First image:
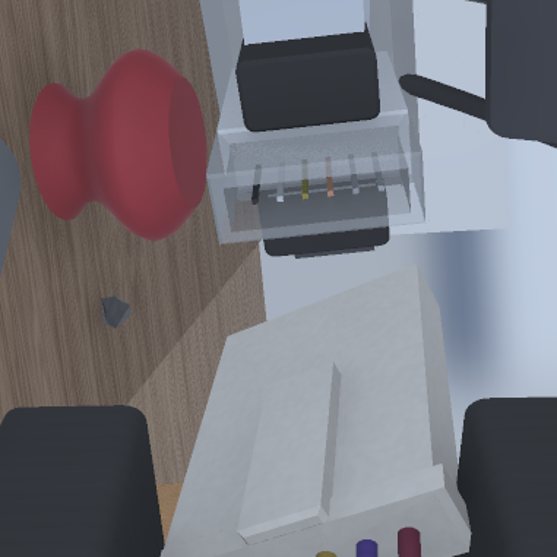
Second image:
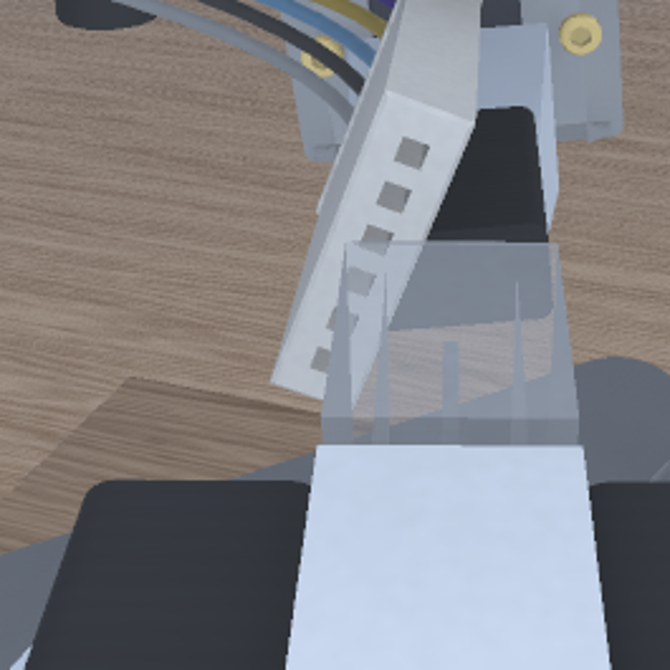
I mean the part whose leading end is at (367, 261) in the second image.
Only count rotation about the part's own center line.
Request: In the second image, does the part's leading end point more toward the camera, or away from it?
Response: Toward
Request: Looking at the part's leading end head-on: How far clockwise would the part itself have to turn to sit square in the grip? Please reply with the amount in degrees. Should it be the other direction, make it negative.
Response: -27
